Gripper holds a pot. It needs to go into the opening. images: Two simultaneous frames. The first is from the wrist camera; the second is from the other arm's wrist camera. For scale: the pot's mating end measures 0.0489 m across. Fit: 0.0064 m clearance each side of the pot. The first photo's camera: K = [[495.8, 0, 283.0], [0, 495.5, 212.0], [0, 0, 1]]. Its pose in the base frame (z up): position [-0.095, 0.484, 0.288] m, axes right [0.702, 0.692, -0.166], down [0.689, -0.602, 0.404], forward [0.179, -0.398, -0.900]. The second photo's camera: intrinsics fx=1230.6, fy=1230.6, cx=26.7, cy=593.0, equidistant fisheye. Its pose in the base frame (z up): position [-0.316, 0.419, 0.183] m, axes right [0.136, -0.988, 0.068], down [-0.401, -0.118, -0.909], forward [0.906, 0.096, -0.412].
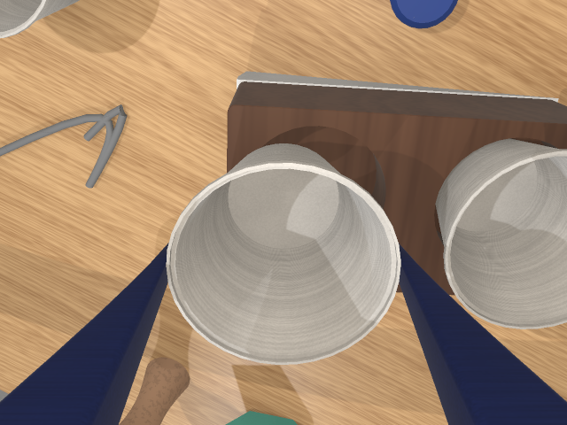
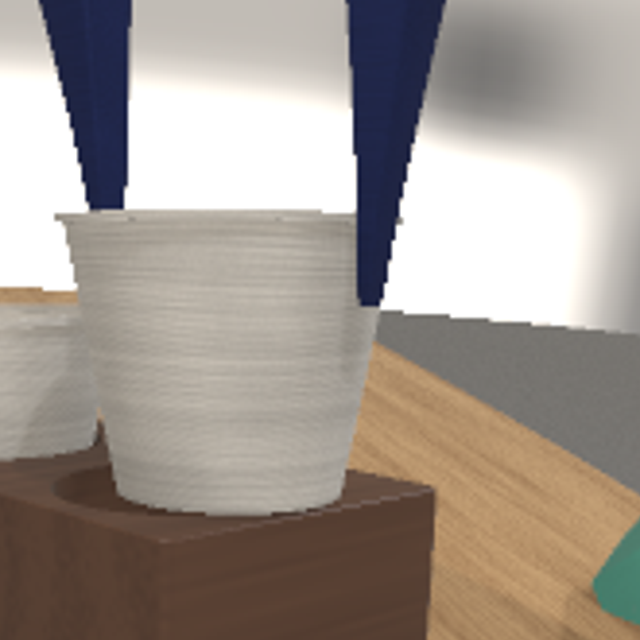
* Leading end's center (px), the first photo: [283, 199]
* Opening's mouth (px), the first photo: [313, 196]
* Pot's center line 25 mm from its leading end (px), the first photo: [283, 225]
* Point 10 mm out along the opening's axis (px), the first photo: [314, 206]
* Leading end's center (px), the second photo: [228, 489]
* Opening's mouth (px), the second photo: [186, 485]
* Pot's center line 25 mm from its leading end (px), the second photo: [229, 374]
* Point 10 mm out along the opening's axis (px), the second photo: [186, 442]
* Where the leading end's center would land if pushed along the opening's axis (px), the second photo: [228, 494]
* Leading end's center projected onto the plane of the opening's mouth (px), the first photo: [283, 198]
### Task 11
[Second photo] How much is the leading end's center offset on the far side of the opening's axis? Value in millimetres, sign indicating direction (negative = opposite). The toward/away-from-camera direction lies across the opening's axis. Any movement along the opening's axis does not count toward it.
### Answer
-8.6
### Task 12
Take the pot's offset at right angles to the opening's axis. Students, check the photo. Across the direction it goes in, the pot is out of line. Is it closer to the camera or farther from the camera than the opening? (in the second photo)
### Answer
Closer
